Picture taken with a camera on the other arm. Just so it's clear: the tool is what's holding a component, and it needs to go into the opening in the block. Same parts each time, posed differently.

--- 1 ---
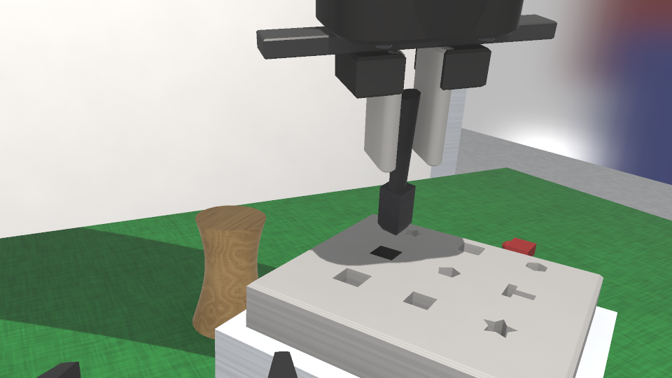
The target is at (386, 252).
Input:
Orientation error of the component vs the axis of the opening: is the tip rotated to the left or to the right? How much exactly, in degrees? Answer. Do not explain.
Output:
right, 1 degree

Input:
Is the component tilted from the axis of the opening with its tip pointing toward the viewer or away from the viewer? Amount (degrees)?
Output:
away, 13 degrees

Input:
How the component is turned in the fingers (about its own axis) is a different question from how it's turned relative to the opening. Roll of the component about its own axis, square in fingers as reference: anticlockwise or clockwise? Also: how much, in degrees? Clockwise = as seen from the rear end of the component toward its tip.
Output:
anticlockwise, 32 degrees
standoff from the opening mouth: 10.9 mm

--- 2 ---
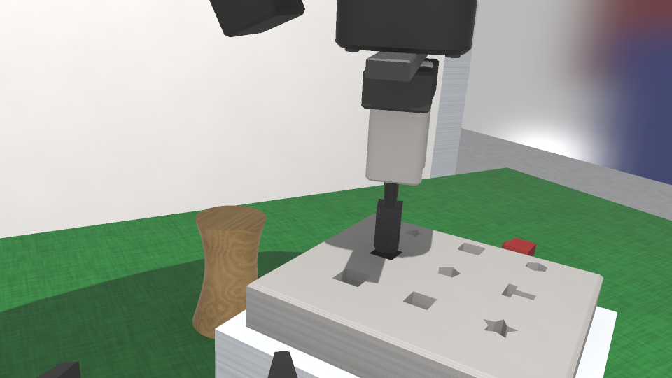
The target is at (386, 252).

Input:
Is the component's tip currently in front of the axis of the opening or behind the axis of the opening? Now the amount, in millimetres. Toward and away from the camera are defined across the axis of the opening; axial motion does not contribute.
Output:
0.0 mm

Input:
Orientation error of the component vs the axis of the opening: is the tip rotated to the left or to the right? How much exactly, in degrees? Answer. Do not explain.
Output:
right, 1 degree

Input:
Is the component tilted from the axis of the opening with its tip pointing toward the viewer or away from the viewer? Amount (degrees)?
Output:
away, 2 degrees

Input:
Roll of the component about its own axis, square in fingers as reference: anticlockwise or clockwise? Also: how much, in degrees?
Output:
anticlockwise, 3 degrees
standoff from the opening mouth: 1.6 mm

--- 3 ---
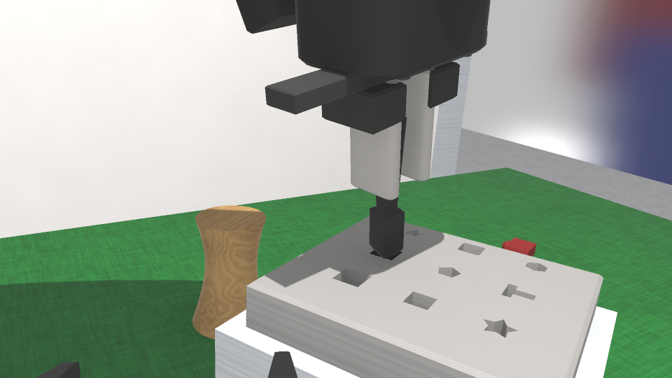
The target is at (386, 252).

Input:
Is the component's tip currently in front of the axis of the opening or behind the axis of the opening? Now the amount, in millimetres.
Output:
in front, 1.9 mm

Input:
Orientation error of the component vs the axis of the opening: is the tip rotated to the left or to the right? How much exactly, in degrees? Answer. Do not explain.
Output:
right, 4 degrees

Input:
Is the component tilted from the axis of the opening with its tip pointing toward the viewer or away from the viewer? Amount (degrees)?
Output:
away, 11 degrees

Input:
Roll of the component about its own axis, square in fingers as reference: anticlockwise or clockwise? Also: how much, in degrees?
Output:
clockwise, 17 degrees
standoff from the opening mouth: 1.1 mm

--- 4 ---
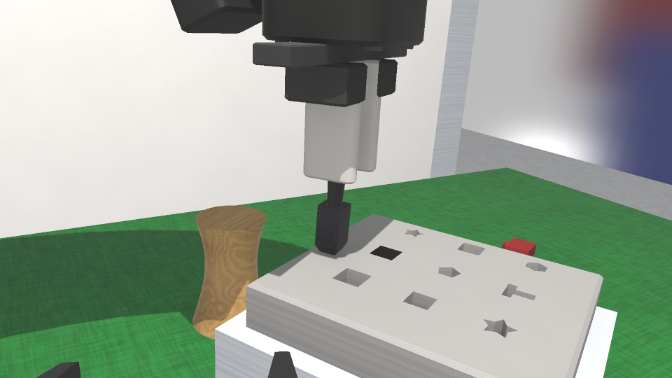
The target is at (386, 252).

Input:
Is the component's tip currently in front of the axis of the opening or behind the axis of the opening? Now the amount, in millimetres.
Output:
in front, 6.0 mm

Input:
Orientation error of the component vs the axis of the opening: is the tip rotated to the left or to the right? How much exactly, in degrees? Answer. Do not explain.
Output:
left, 1 degree

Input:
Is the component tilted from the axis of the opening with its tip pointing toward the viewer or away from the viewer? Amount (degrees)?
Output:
away, 1 degree

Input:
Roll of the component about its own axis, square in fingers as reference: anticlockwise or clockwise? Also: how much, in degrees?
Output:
0 degrees
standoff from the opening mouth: 1.6 mm

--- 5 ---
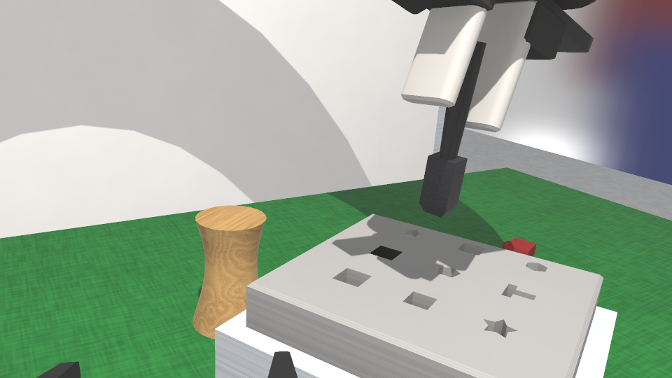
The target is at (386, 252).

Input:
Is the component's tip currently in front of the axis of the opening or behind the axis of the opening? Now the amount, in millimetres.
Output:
in front, 24.9 mm

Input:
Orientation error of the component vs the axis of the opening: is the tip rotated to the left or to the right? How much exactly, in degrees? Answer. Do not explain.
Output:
left, 4 degrees

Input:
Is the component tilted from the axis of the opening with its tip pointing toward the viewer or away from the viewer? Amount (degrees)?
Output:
away, 2 degrees

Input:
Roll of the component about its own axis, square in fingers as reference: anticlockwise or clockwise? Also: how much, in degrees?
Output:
anticlockwise, 23 degrees
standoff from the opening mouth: 29.0 mm

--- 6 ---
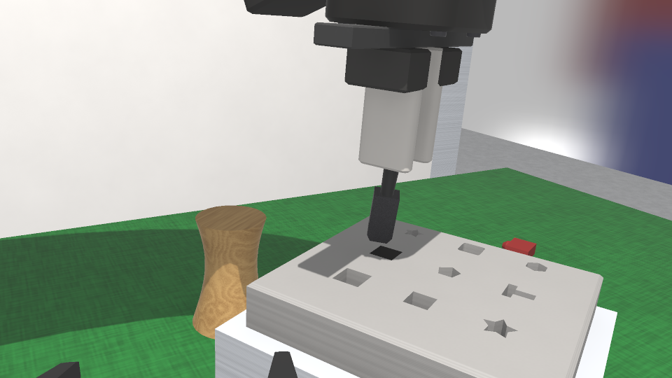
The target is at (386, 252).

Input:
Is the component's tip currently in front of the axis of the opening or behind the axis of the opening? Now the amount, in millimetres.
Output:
in front, 5.0 mm

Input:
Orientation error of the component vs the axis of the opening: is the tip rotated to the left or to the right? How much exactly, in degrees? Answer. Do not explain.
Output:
left, 5 degrees

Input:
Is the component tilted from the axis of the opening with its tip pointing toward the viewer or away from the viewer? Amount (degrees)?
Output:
away, 3 degrees

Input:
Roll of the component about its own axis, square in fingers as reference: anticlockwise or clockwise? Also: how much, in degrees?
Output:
anticlockwise, 27 degrees
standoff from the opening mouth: 8.1 mm

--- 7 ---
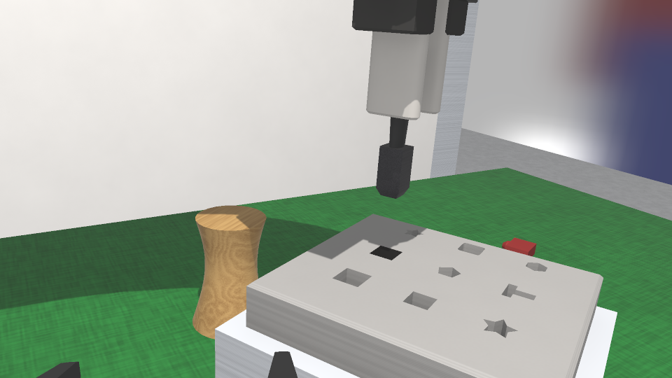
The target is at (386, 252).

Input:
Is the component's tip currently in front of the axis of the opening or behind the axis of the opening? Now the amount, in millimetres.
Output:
0.0 mm

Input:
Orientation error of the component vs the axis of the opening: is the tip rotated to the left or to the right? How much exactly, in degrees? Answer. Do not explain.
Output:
0 degrees

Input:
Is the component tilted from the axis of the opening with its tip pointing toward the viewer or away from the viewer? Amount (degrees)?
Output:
0 degrees

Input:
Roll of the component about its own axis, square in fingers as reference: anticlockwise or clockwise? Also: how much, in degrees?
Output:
0 degrees
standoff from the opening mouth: 25.2 mm

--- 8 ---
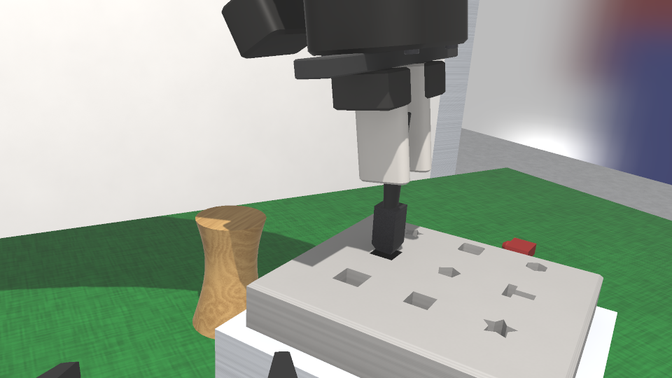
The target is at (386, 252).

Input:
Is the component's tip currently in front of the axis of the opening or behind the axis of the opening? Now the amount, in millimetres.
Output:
behind, 2.7 mm

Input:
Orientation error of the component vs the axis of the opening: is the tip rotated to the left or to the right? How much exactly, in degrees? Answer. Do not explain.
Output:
right, 1 degree

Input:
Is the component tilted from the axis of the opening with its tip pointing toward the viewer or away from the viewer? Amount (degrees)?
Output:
away, 3 degrees

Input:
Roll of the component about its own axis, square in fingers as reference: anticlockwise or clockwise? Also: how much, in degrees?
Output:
0 degrees
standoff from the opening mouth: 0.3 mm
